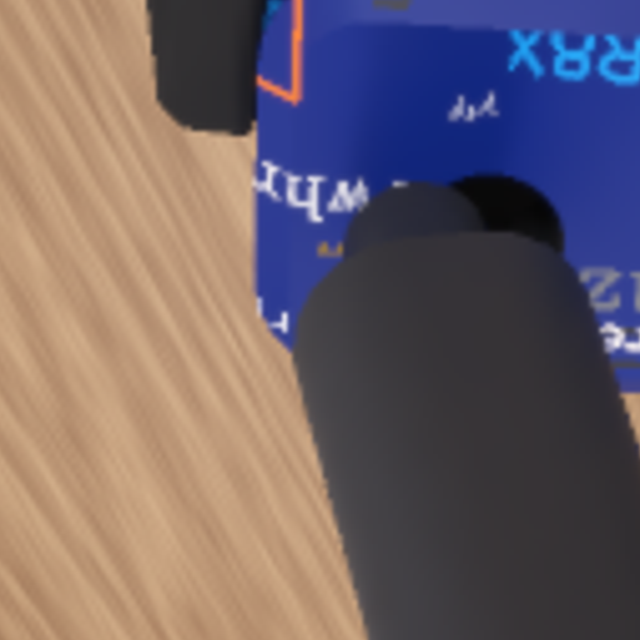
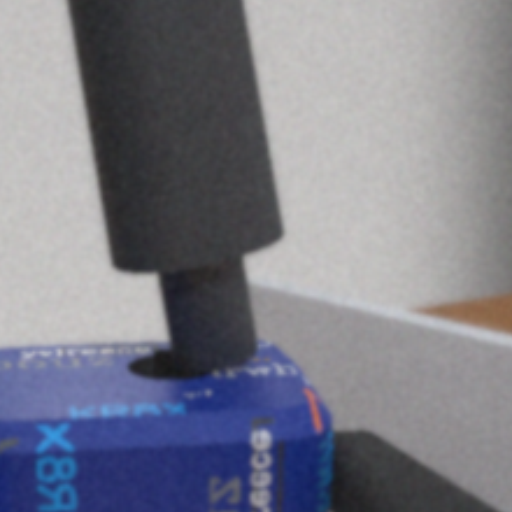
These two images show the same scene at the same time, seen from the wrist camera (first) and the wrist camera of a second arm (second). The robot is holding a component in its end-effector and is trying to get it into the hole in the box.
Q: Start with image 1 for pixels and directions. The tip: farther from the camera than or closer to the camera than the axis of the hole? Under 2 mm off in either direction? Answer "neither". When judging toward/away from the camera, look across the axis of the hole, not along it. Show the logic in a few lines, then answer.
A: Image 1: tip at (414, 244), hole at (488, 241)
Image 2: tip at (215, 356), hole at (171, 366)
Let g be the gap along the axis, d the offset away from image 1's camera, and s the offset to the right in image 1
s ≈ -4.9 mm
In image 1 it looks 0.2 mm out along the axis: 0.48 g + 0.88 d + 0.02 s = 0.2
In image 2 it looks 1.1 mm out along the axis: 0.95 g + 0.3 d - 0.05 s = 1.1
Solving: g = 1.0 mm, d = -0.2 mm
So: neither
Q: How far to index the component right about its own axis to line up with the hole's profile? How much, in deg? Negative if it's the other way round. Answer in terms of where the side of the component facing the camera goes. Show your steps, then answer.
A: Across its tip, its midline runs from (345, 250) to (482, 238)
Matched to the hole, that would run from (345, 246) to (482, 242)
So it's rolled about 4° left
So: 4
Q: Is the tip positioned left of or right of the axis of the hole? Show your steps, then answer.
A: Tip at (414, 244), hole at (488, 241)
Gap along the axis ≈ 0.9 mm
Pushed straight in, it lands at (414, 237)
Its miss has a component of 74.6 px left
Scale that way ≈ 15.23 px/mm
Offset = 74.6 / 15.23 = 4.9 mm
So: Left
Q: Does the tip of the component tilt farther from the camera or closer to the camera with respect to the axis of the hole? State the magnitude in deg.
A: 0 degrees
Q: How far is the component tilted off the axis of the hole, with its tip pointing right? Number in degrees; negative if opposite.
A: -10
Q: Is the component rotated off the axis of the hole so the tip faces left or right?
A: Left
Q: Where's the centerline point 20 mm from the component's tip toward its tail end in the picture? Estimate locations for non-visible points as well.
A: (463, 407)
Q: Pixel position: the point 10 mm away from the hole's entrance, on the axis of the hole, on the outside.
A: (488, 319)
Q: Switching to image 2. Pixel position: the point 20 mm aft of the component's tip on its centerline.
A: (185, 180)
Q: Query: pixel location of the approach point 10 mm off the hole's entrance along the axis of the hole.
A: (171, 278)
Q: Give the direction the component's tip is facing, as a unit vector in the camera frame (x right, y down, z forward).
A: [0.19, 0.92, 0.34]
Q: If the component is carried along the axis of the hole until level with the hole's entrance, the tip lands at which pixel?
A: (215, 364)
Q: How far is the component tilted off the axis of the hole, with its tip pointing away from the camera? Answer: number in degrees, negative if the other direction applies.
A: 1
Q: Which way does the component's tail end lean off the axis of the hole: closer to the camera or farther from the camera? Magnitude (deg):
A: 1 degree closer
